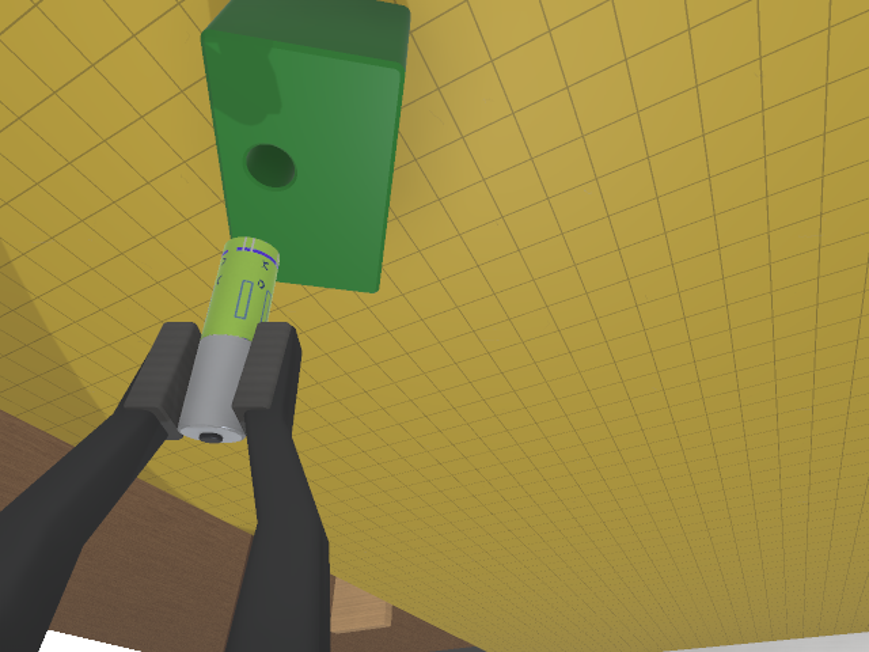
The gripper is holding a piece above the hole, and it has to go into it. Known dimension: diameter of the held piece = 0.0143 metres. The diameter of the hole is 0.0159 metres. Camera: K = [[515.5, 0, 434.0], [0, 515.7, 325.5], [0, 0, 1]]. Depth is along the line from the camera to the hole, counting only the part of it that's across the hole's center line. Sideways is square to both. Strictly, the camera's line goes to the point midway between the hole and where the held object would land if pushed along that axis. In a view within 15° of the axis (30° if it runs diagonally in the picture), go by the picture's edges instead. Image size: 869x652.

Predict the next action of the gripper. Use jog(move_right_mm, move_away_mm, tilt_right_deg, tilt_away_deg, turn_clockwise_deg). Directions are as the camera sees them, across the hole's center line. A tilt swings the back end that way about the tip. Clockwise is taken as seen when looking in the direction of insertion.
jog(-4.1, 4.7, -7, -14, 0)
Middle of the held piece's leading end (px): [252, 252]
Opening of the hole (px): [270, 168]
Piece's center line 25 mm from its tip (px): [234, 335]
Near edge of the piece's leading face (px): [259, 238]
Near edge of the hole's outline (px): [277, 149]
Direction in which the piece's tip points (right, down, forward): [0.02, -0.88, 0.47]
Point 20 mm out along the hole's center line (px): [255, 202]
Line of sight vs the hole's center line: 34 deg
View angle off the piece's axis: 57 deg
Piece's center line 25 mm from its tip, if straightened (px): [227, 319]
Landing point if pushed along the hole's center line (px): [286, 162]
